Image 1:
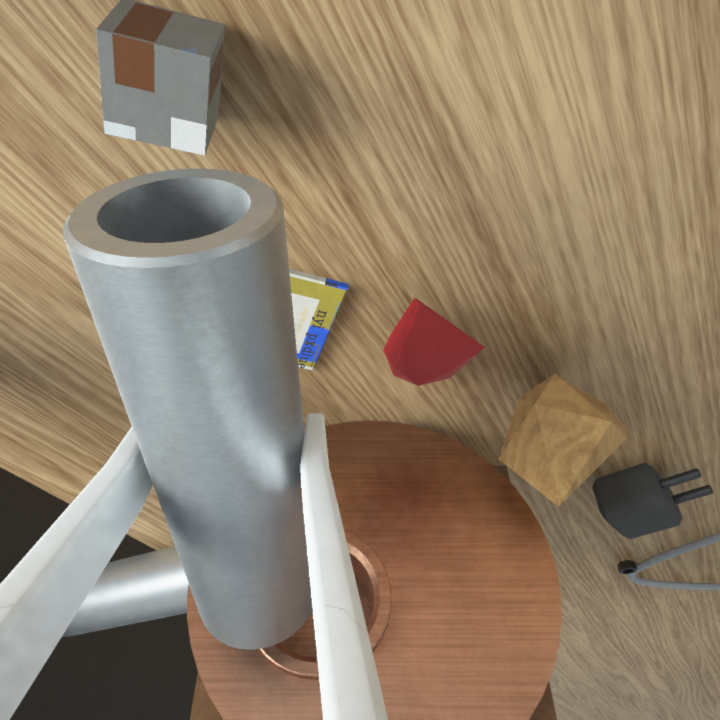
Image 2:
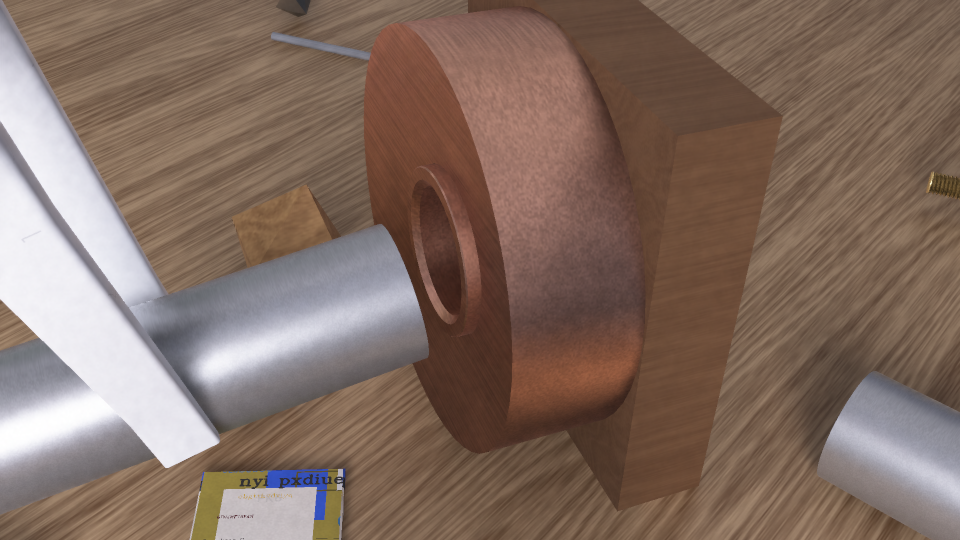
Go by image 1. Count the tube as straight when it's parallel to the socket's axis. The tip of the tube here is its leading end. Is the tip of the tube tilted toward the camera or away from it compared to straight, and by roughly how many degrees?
Toward the camera, 8°
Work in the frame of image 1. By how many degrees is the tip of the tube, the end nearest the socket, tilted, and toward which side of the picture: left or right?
2° to the left
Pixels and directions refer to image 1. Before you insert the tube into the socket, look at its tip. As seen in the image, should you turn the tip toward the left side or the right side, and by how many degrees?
The right side, 2 degrees
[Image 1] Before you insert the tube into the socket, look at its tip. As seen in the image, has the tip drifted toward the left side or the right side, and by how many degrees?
The left side, 2 degrees
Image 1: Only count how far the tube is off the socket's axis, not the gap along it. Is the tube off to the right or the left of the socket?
It's off to the left.
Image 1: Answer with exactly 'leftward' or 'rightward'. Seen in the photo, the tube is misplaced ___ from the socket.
leftward
